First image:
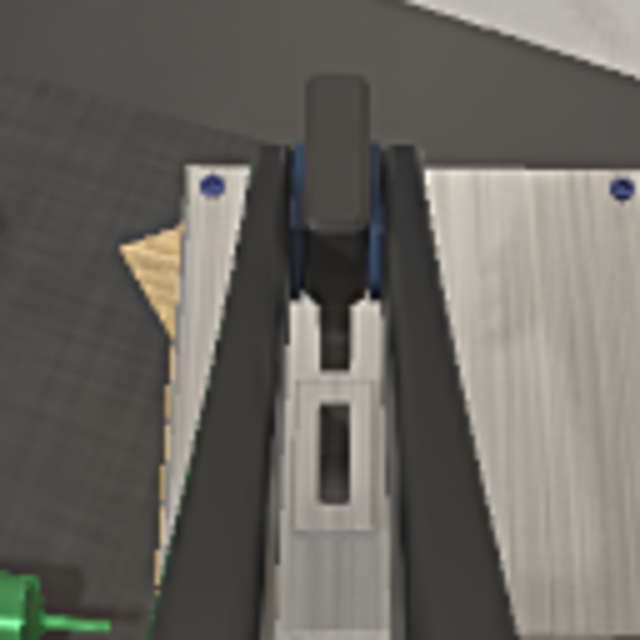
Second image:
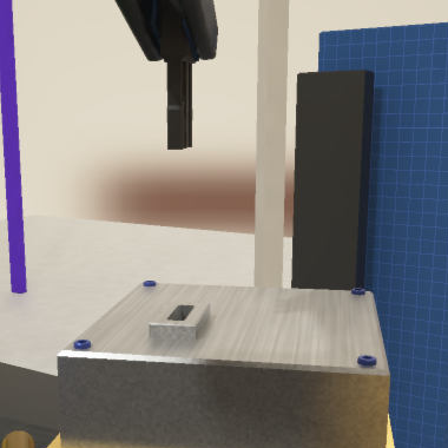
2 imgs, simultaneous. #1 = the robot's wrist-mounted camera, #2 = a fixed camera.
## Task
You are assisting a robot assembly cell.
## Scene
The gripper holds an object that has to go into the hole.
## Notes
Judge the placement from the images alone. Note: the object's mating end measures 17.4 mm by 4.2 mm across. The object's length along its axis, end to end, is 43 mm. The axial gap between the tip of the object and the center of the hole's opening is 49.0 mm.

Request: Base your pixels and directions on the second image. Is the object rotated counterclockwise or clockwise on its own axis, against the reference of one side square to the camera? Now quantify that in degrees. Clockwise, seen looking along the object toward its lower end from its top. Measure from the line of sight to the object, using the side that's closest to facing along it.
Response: 11° clockwise
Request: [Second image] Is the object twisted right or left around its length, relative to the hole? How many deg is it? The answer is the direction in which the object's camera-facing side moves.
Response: 0°
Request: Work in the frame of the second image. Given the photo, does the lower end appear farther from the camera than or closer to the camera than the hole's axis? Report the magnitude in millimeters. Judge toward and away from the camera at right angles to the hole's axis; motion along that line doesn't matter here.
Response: 0.0 mm
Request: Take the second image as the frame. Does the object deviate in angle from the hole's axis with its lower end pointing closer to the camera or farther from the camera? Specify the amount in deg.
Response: 0°
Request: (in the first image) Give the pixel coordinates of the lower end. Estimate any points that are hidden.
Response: (335, 319)
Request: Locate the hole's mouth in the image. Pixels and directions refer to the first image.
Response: (334, 452)
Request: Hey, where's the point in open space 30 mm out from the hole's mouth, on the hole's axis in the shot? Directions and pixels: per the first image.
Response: (335, 377)
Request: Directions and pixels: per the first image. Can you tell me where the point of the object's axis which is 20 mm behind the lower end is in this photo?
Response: (336, 247)
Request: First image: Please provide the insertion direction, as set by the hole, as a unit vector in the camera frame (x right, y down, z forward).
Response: [0.00, 0.54, 0.84]
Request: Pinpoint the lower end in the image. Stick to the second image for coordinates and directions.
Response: (180, 148)
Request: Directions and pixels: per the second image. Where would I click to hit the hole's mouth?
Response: (181, 312)
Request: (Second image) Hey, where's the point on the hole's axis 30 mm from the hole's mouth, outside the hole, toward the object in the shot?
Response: (180, 214)
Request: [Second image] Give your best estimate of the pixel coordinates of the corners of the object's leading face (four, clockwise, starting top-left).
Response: (167, 149), (178, 147), (192, 147), (182, 149)
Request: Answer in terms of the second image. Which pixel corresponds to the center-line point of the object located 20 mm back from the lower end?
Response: (179, 76)
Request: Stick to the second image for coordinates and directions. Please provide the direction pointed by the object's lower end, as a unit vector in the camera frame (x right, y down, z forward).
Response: [0.01, 0.98, 0.22]
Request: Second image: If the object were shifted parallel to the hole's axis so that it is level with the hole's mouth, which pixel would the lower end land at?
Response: (181, 312)
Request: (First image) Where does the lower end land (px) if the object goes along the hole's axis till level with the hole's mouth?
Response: (334, 452)
